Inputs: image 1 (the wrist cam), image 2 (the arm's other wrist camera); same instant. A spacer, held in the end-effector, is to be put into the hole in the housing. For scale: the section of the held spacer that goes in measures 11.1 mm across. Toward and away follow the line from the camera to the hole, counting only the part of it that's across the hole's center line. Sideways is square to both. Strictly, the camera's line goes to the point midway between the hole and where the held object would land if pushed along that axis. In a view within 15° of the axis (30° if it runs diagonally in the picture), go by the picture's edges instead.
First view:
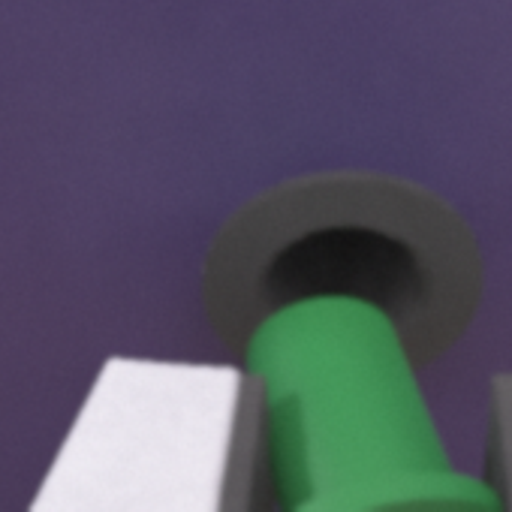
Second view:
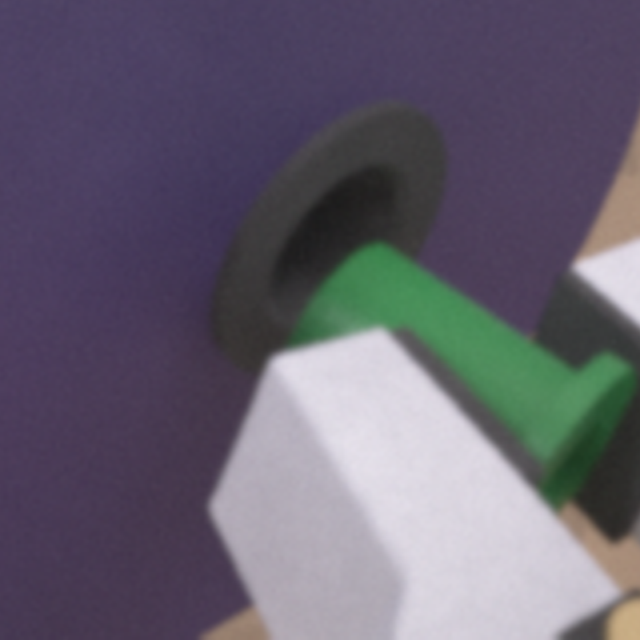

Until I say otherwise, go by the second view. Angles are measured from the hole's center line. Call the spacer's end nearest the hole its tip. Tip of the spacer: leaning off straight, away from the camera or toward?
Toward
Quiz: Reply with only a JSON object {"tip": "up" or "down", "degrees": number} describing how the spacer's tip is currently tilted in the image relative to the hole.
{"tip": "down", "degrees": 5}
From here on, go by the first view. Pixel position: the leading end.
(321, 352)
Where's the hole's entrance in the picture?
(344, 293)
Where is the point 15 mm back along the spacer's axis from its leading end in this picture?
(369, 505)
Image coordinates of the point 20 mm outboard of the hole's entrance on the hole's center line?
(370, 498)
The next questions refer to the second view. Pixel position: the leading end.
(339, 317)
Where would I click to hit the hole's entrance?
(340, 248)
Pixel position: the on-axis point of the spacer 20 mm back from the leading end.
(556, 476)
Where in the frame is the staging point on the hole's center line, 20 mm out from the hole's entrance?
(532, 412)
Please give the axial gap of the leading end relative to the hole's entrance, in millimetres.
3.6 mm
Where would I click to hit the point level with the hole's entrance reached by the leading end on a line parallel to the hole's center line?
(309, 289)
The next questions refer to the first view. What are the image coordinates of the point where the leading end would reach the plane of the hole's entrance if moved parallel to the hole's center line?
(319, 322)
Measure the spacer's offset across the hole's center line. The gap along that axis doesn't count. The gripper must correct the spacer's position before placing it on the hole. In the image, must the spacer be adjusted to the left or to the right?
To the right
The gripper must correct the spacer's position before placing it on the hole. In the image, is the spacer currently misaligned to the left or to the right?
To the left
